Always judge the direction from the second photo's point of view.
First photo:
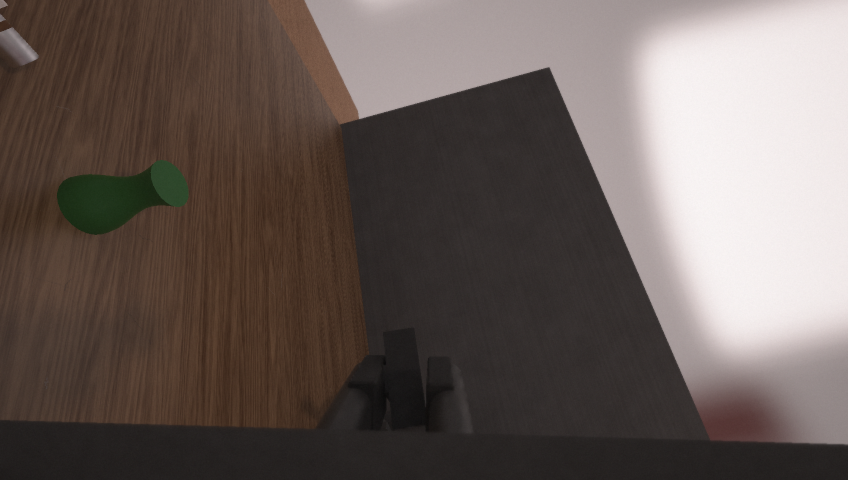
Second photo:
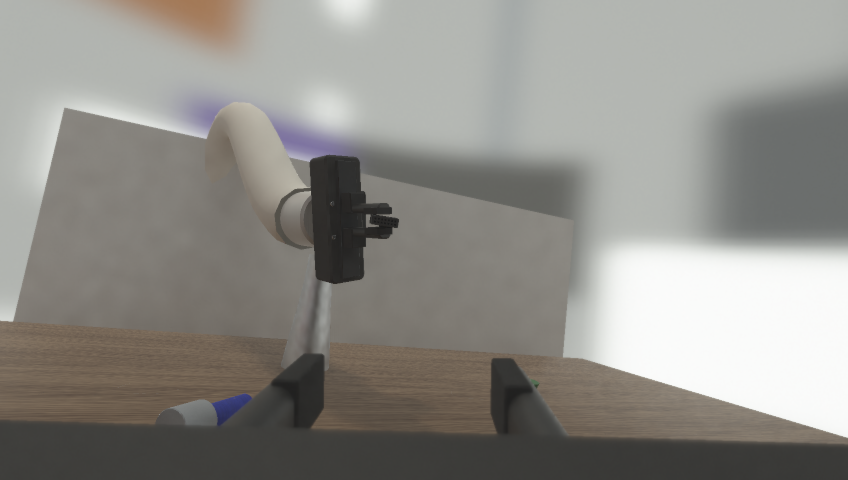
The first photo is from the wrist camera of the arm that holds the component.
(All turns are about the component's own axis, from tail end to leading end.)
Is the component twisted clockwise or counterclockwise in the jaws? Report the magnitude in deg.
clockwise, 11°
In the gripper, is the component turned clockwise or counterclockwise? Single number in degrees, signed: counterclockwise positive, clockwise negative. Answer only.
-11
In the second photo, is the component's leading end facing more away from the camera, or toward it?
toward
